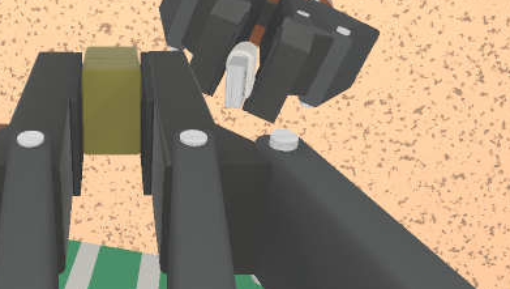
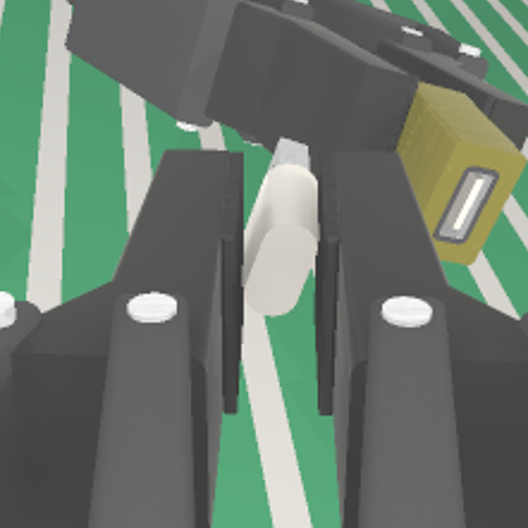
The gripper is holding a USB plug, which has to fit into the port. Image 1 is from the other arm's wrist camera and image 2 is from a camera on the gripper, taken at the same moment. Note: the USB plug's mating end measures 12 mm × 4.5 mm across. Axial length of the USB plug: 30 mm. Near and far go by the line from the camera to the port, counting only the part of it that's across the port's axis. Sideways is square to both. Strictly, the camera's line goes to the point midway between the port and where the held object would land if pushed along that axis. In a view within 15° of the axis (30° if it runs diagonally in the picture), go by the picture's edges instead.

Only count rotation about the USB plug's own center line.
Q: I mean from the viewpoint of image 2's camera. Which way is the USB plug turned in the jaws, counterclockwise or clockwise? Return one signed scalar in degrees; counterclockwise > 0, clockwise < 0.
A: -18
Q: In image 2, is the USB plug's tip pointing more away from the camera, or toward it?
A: away
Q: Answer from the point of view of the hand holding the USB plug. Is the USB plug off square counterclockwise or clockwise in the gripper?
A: clockwise
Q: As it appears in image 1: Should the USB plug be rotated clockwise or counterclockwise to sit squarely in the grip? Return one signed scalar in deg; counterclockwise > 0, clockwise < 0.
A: -18
